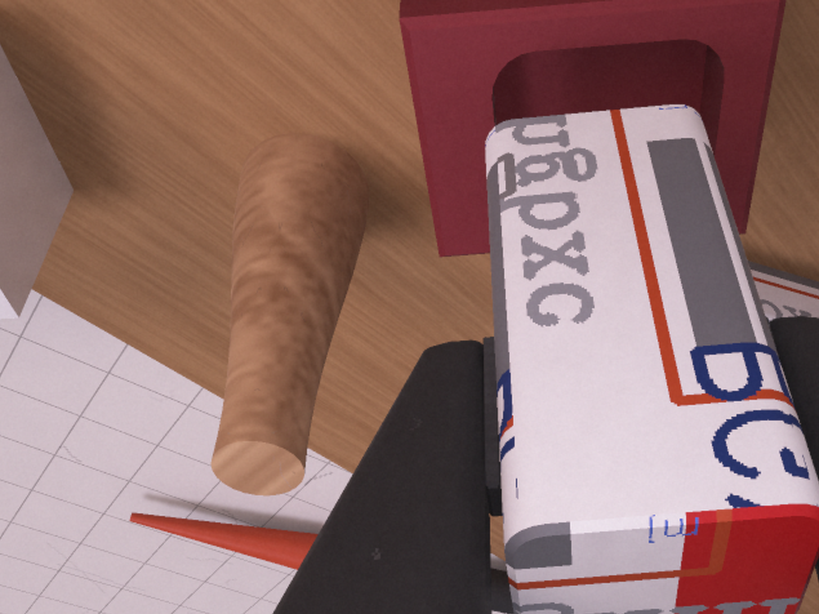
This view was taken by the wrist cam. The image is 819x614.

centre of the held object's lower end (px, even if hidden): (593, 185)
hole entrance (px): (607, 135)
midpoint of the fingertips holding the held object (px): (623, 343)
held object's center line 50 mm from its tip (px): (650, 520)
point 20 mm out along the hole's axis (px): (623, 227)
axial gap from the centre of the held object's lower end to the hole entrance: 17.1 mm
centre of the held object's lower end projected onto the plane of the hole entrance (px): (582, 108)
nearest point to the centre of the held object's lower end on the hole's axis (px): (620, 212)
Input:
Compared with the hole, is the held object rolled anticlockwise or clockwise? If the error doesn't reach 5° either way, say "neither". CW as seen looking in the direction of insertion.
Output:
neither
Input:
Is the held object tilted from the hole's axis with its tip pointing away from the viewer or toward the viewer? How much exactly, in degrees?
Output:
away, 1°
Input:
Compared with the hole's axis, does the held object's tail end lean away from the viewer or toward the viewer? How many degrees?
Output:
toward, 1°
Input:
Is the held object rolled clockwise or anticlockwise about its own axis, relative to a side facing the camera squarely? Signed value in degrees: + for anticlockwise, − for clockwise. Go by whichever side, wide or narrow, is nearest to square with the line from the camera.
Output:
-8
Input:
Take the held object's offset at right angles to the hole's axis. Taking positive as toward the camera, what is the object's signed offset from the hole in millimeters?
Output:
+4.8 mm
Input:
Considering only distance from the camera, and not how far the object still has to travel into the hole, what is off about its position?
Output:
It is too close to the camera
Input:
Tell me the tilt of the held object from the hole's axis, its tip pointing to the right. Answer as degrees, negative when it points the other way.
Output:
-1
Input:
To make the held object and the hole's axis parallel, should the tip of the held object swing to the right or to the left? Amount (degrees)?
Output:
right, 1°
